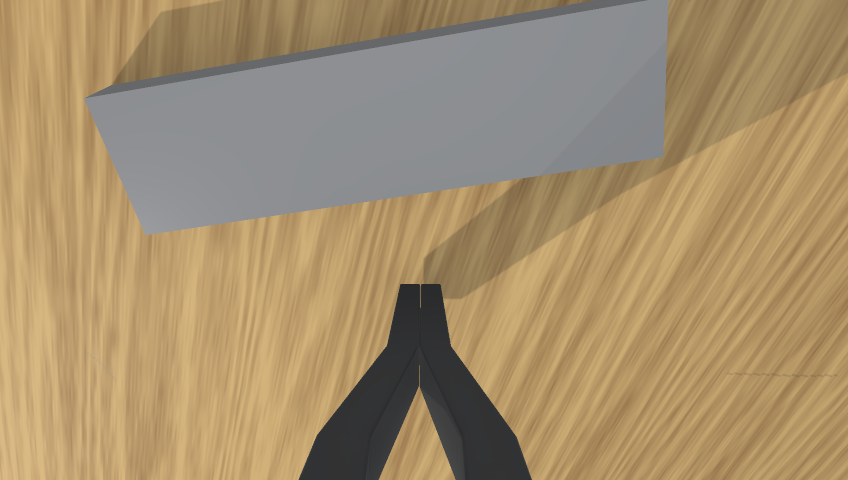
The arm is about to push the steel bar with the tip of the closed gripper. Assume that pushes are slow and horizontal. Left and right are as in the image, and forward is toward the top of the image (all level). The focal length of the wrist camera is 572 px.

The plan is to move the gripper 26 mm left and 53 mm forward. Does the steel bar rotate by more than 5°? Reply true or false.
true
